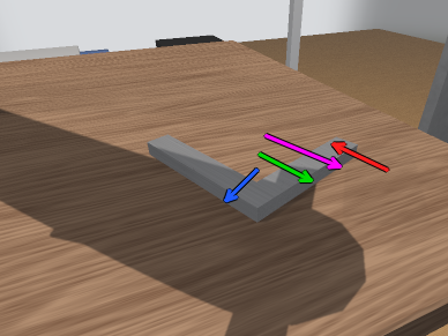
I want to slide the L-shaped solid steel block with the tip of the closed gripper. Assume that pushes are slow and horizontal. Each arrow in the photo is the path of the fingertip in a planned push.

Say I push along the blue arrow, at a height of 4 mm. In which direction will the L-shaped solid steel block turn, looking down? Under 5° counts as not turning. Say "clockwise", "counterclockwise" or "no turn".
no turn
